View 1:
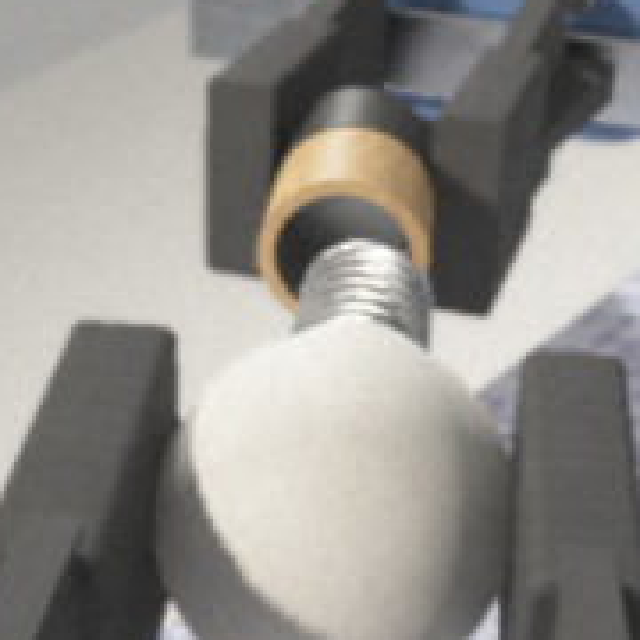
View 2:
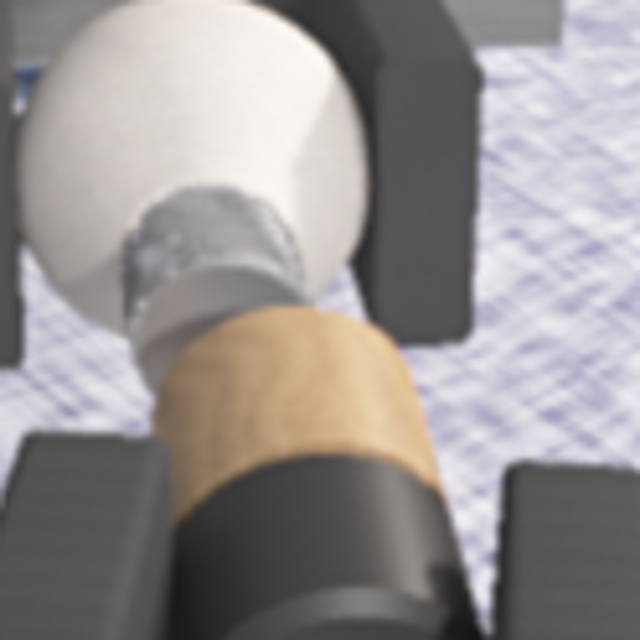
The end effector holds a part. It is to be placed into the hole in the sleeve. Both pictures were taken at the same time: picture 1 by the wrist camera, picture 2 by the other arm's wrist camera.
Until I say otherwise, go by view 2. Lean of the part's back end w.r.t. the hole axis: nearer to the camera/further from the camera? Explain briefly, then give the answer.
Leading end at [225, 344]
30 mm back along its center line: [193, 182]
If it were straight, that would be at [194, 144]
The difference has a component of 35.6 px further from the camera
At about 10.49 px/mm, that's 35.6 / 10.49 = 3.4 mm
Its back end leans asin(3.4 / 30) = 7° that way, so its leading end points nearer to the camera
=> further
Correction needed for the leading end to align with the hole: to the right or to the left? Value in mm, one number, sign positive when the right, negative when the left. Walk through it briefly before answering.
Leading end at [225, 344], hole at [285, 420]
Gap along the axis ≈ 9.1 mm
Pushed straight in, it lands at [237, 419]
Its miss has a component of 47.0 px to the left
Scale that way ≈ 14.71 px/mm
Offset = 47.0 / 14.71 = 3.2 mm
=> +3.2
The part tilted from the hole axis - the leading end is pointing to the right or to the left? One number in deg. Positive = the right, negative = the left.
+1
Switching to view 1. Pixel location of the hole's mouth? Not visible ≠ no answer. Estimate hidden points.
[342, 257]
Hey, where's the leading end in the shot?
[366, 295]
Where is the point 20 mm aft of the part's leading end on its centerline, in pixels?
[350, 421]
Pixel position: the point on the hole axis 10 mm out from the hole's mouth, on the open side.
[334, 300]
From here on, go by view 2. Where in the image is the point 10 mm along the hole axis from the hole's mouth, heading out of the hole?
[270, 339]
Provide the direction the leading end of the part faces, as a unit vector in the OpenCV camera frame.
[0.20, 0.42, -0.88]
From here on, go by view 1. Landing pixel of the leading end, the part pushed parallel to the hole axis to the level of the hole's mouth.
[373, 256]
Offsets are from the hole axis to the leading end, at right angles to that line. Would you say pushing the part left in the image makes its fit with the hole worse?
No
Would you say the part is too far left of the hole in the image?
No
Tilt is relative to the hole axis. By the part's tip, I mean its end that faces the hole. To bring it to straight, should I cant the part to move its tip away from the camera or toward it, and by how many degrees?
Tip away from the camera, 7°
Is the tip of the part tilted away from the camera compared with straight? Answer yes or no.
no
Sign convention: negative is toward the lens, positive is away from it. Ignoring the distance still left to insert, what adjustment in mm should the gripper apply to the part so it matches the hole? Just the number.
0.7
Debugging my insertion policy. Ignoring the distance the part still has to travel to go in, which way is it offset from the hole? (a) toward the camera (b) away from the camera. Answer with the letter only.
a
